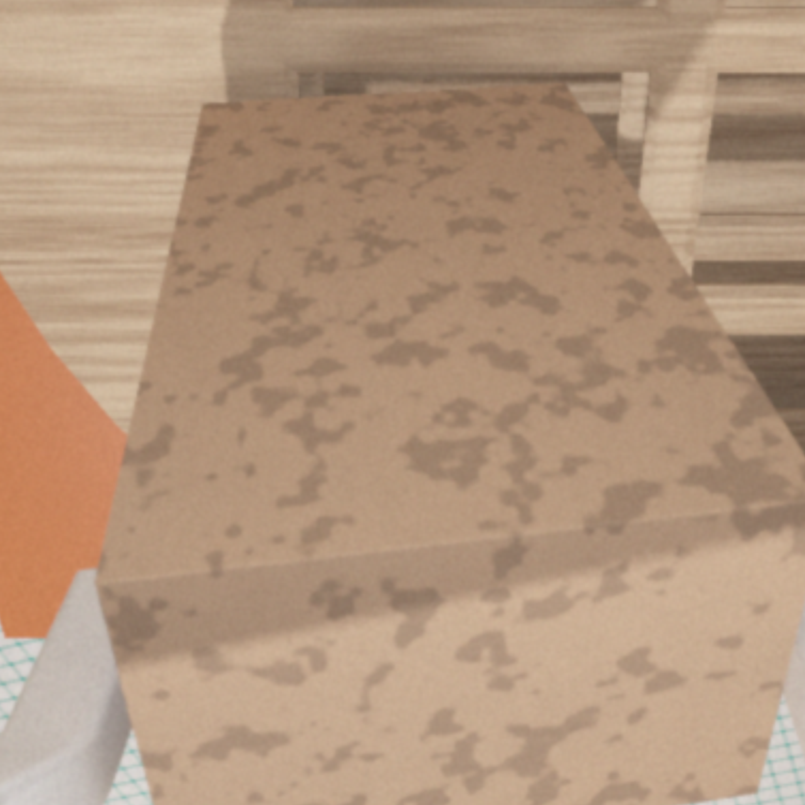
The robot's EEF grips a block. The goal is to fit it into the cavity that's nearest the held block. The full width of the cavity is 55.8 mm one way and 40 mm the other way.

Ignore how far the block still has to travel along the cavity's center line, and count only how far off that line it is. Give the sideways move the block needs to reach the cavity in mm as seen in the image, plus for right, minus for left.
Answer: +13.1 mm

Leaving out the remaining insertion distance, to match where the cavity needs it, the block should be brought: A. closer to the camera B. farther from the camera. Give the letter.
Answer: A

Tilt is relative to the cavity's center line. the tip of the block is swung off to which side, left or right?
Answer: left
